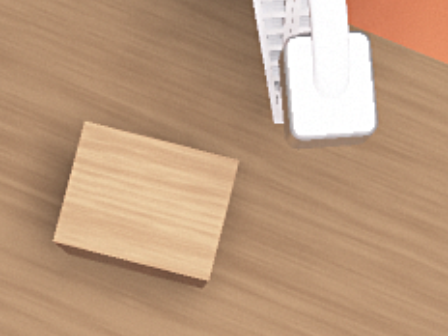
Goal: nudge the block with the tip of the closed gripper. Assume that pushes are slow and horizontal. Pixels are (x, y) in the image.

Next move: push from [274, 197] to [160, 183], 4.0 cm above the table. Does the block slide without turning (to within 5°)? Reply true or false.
false

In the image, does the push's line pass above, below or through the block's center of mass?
Above it

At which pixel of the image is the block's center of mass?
[147, 210]

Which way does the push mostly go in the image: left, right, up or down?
left
